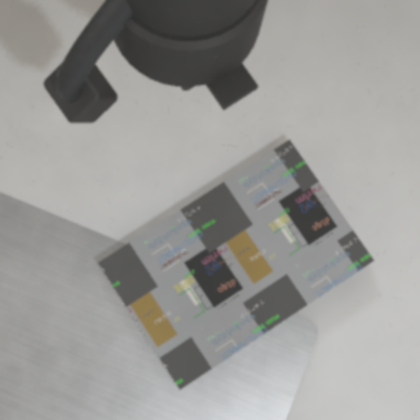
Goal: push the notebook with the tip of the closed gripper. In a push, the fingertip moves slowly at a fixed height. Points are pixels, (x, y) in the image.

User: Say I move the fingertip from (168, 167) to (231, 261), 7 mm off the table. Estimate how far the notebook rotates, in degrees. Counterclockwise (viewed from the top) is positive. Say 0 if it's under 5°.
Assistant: 0
